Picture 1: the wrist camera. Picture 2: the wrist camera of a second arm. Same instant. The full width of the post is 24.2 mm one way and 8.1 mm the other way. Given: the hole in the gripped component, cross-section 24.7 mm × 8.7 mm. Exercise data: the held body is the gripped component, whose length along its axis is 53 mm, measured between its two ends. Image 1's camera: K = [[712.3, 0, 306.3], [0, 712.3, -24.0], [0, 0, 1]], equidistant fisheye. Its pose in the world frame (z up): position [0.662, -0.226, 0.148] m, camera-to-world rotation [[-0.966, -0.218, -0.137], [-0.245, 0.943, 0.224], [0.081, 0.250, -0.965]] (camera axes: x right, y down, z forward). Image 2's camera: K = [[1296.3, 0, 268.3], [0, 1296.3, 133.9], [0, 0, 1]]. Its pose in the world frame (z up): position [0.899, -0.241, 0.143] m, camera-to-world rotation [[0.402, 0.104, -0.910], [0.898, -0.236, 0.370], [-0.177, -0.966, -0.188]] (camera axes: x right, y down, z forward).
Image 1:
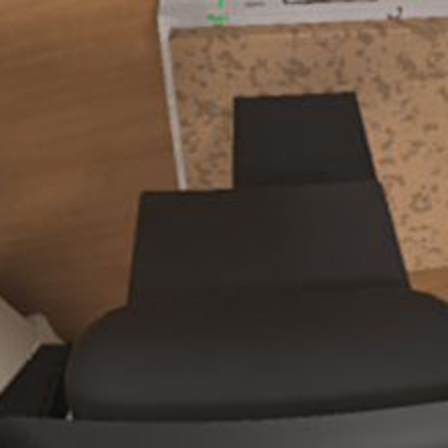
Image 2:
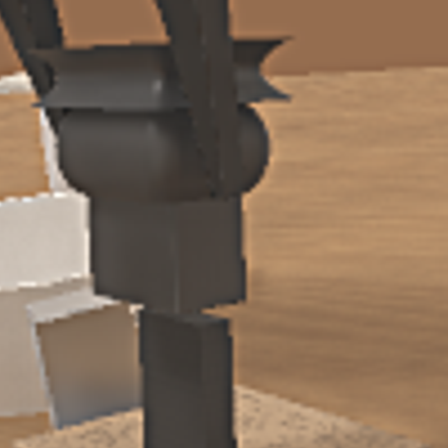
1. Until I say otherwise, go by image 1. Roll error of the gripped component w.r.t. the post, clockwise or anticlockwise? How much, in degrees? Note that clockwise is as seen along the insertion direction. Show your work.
Across its leading end, its midline runs from (146, 234) to (379, 223)
Matched to the post, that would run from (146, 235) to (379, 222)
So it's rolled about 1° clockwise
Final answer: 1° clockwise
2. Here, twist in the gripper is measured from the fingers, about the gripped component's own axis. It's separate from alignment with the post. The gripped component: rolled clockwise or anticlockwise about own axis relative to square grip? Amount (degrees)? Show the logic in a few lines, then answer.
Across its leading end, its midline runs from (146, 234) to (379, 223)
Square in the fingers, that would run from (146, 235) to (379, 222)
So it's rolled about 1° clockwise
Final answer: 1° clockwise
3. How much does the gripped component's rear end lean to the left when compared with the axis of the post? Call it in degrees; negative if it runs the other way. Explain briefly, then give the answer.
Leading end at (263, 230)
30 mm back along its center line: (277, 408)
If it were straight, that would be at (273, 407)
The difference has a component of 3.6 px to the right
At about 8.77 px/mm, that's 3.6 / 8.77 = 0.4 mm
Its rear end leans asin(0.4 / 30) = 1° that way, so its leading end points to the left
Final answer: -1
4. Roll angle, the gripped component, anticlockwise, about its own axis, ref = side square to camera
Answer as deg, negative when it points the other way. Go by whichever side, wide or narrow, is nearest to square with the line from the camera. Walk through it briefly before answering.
Across its leading end, its midline runs from (146, 234) to (379, 223)
Square to the camera, that would run from (146, 235) to (379, 221)
So it's rolled about 1° clockwise
Final answer: -1
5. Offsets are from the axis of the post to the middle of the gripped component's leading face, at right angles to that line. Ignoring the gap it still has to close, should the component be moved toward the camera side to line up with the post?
No
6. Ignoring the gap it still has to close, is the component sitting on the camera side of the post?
Yes
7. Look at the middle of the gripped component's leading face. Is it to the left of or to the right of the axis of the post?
Left
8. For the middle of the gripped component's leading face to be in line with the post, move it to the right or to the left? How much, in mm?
7.0 mm right
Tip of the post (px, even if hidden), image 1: (310, 240)
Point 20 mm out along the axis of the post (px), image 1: (323, 339)
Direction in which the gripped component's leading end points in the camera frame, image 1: [-0.10, -0.42, 0.90]
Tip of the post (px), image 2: (182, 313)
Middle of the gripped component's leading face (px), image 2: (167, 297)
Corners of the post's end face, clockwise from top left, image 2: (137, 309), (167, 303), (231, 318), (200, 325)
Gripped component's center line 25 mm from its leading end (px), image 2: (161, 179)
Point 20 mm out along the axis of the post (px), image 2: (178, 223)
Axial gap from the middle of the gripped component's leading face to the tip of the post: 6.0 mm
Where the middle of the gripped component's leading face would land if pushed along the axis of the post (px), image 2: (168, 326)
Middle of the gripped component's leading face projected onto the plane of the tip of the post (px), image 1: (261, 203)
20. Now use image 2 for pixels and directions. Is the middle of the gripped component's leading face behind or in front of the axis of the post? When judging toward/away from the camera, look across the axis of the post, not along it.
In front
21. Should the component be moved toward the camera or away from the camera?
away from the camera
